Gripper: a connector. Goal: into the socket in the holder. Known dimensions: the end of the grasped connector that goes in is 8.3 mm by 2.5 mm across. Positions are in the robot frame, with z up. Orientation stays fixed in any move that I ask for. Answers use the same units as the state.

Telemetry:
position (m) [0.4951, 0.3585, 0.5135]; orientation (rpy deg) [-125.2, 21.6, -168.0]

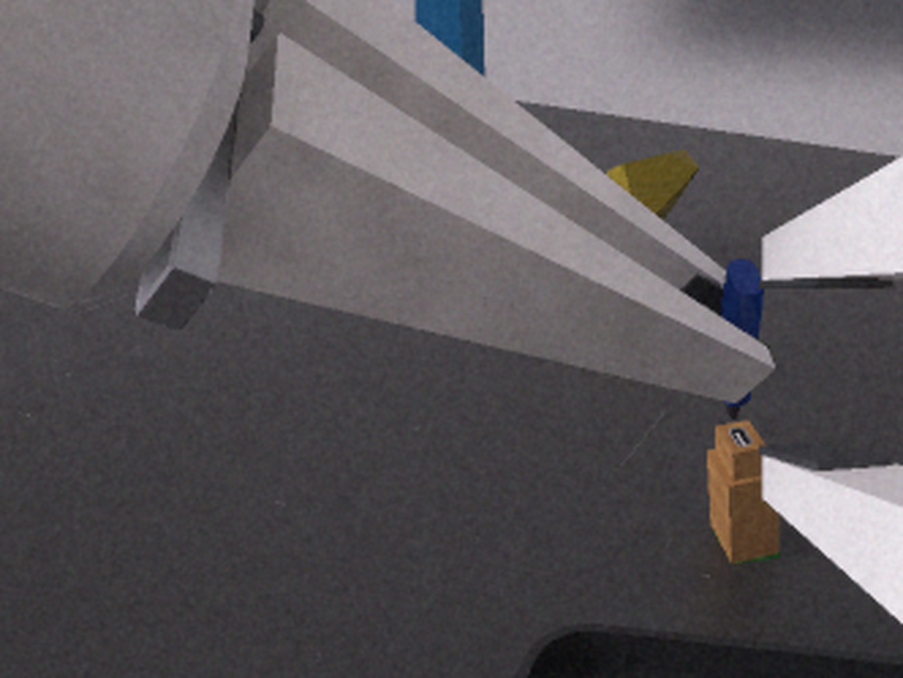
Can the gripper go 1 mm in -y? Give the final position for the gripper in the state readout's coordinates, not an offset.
[0.4951, 0.3575, 0.5135]

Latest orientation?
[-125.2, 21.6, -168.0]
